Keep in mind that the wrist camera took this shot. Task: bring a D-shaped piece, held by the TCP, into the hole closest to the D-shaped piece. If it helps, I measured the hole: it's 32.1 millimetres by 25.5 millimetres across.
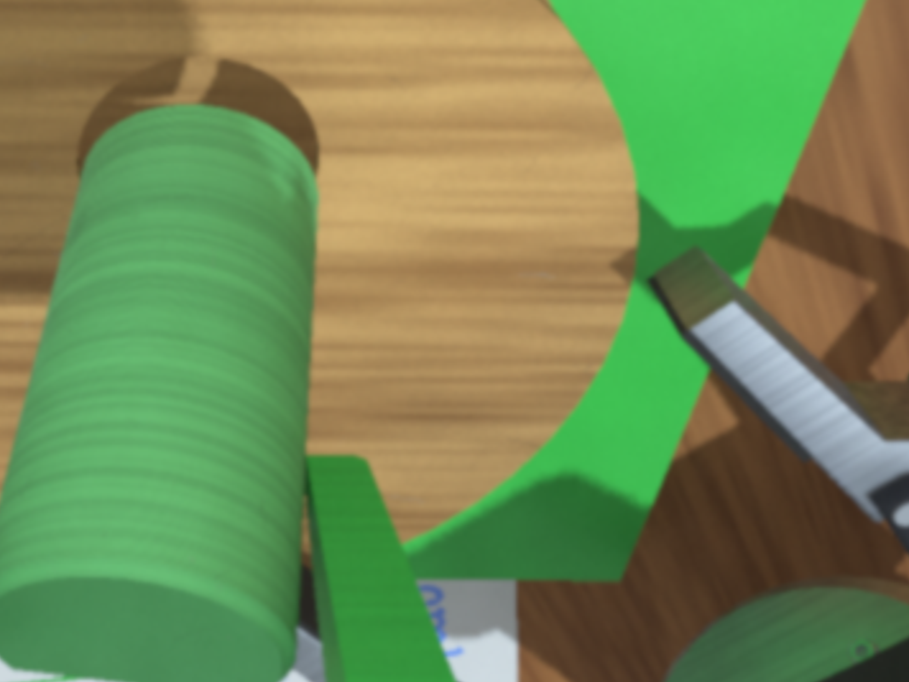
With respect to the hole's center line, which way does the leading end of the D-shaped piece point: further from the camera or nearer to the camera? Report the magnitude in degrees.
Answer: 8 degrees nearer
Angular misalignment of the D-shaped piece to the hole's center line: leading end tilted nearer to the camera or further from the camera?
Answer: Nearer
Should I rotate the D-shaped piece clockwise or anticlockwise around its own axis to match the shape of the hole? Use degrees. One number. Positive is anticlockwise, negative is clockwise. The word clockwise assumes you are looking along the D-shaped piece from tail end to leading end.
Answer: -1
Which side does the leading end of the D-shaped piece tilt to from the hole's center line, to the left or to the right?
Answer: Right
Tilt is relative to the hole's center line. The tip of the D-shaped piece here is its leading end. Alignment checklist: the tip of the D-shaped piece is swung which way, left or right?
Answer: right
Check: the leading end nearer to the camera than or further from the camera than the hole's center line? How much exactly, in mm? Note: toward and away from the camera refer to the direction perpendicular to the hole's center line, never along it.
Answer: 0.0 mm
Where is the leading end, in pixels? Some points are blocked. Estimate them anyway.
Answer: (200, 190)
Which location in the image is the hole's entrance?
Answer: (198, 164)
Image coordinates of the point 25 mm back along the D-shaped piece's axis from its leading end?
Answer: (177, 342)
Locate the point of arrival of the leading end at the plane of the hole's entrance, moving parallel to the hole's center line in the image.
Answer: (198, 164)
